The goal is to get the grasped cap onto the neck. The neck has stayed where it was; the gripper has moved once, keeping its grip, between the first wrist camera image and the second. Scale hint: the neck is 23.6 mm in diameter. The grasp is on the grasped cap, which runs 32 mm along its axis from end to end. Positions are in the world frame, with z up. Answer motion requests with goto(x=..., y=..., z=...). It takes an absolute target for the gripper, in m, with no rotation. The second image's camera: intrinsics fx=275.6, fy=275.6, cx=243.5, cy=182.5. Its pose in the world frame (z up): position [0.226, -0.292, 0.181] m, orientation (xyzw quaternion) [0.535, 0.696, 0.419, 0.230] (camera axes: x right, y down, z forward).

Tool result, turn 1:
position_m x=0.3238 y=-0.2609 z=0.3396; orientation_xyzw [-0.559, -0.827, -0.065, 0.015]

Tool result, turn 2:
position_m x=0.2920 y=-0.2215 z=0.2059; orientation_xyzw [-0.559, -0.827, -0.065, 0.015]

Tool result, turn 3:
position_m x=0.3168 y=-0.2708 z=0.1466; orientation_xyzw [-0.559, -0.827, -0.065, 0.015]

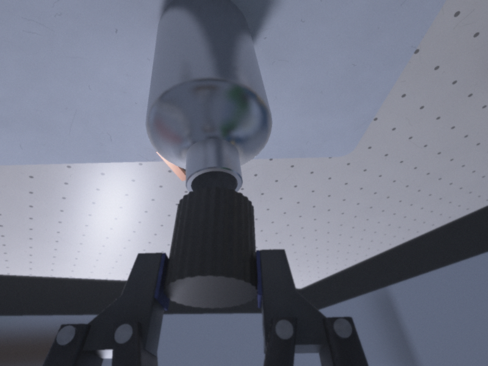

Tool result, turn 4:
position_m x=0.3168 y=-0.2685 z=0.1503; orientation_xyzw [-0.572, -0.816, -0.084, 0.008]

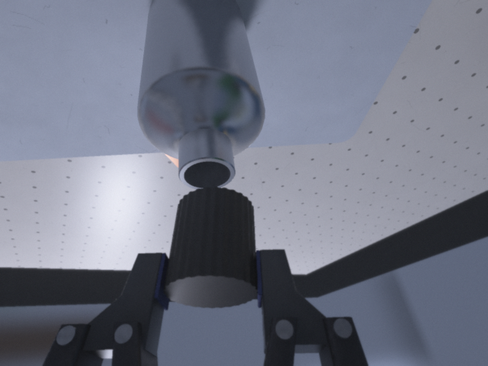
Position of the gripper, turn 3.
x=0.3168 y=-0.2708 z=0.1466
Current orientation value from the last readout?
[-0.572, -0.816, -0.084, 0.008]
